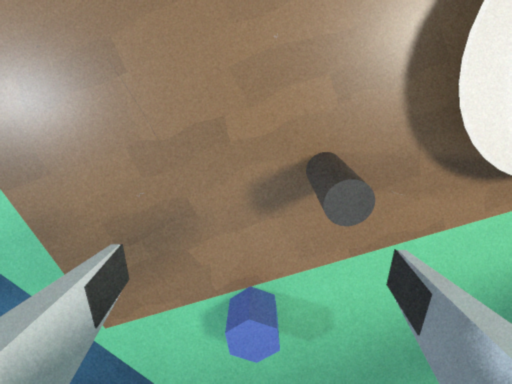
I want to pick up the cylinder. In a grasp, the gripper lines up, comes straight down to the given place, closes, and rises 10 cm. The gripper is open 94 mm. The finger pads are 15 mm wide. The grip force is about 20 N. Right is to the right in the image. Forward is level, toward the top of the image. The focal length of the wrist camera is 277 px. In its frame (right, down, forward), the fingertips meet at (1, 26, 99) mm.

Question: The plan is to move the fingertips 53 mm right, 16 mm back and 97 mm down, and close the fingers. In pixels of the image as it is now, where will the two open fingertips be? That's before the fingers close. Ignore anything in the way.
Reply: (267, 199) and (401, 201)

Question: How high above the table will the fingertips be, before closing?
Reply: 37 mm

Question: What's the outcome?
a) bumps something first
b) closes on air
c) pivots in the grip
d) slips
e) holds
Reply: e
